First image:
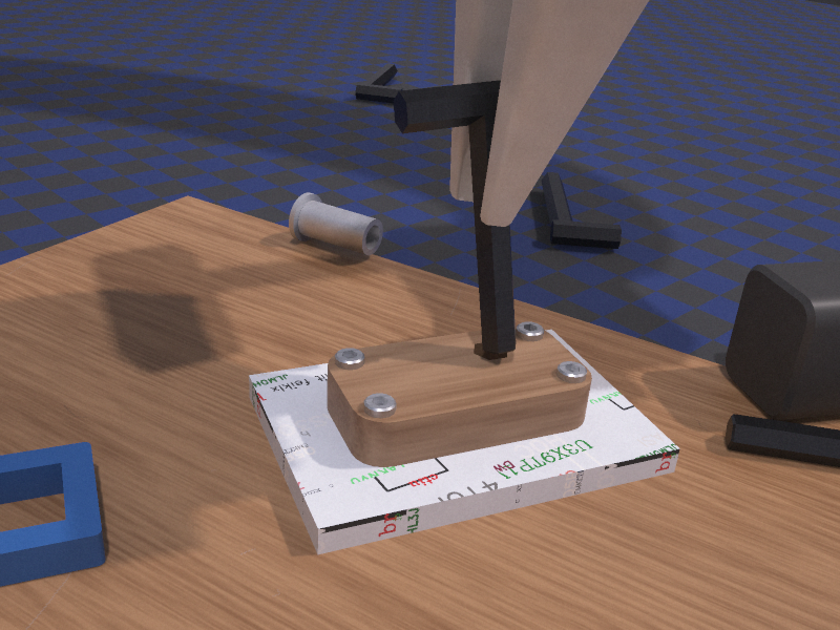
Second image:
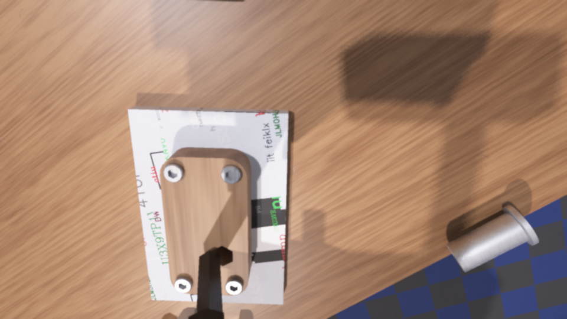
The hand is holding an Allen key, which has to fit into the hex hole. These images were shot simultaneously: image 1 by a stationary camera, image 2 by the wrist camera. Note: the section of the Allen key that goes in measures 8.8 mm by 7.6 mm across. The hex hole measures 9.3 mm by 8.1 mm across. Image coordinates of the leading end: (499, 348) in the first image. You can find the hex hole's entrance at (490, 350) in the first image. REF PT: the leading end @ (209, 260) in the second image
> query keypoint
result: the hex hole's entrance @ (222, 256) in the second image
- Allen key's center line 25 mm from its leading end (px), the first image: (493, 245)
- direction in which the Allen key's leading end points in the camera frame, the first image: [0.08, 0.95, 0.30]
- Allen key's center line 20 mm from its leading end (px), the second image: (209, 293)
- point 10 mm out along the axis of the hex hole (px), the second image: (217, 272)
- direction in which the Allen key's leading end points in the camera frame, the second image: [-0.20, -0.27, 0.94]
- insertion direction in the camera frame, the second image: [0.03, -0.33, 0.94]
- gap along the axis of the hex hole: 2.9 mm
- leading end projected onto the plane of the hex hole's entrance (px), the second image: (211, 255)
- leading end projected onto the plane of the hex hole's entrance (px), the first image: (498, 359)
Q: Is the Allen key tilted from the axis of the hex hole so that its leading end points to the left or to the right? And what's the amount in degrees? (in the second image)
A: left, 11°
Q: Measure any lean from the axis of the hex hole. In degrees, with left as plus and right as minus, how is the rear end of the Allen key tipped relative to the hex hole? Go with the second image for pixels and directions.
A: -11°
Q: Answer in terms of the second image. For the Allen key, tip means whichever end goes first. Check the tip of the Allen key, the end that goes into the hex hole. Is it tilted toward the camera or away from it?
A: Away from it
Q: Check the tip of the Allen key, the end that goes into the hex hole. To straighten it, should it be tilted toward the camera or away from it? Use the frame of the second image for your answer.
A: Toward the camera
